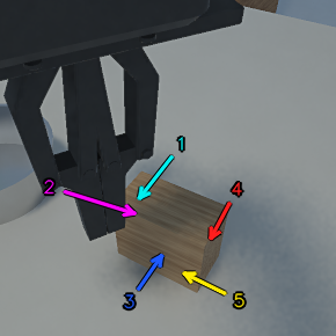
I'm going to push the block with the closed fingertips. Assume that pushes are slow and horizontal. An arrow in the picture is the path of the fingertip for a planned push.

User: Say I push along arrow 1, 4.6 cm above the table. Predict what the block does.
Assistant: It slides, and turns counterclockwise by about 30° (seen from above).
